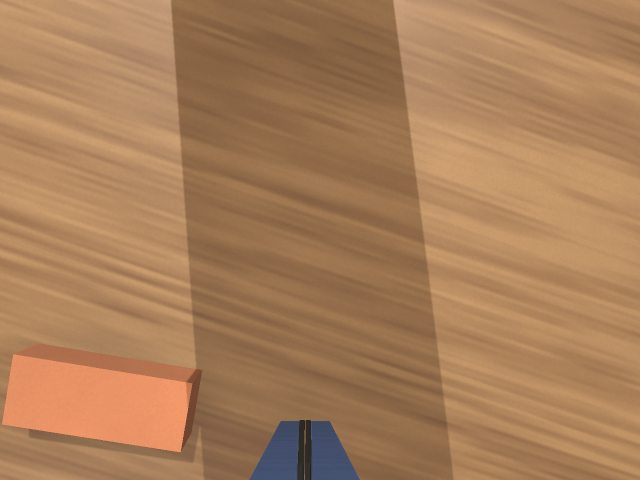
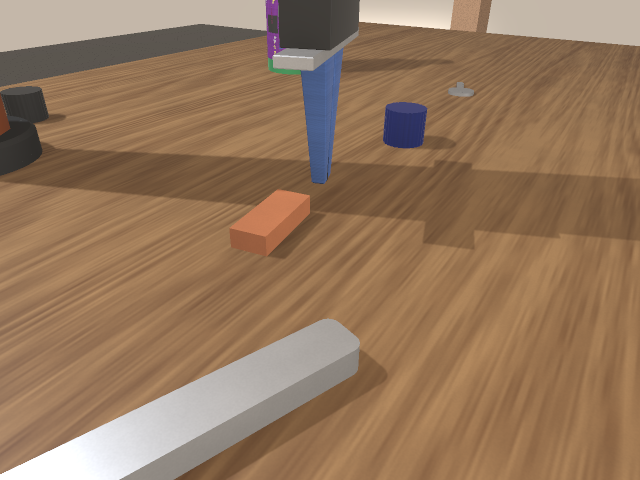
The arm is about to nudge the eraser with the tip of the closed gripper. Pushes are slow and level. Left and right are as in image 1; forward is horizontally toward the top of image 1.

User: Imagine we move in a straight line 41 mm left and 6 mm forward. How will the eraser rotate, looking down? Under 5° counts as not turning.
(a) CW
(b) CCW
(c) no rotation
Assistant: c

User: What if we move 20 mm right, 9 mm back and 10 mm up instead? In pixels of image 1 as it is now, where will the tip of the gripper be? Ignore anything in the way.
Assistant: (374, 478)
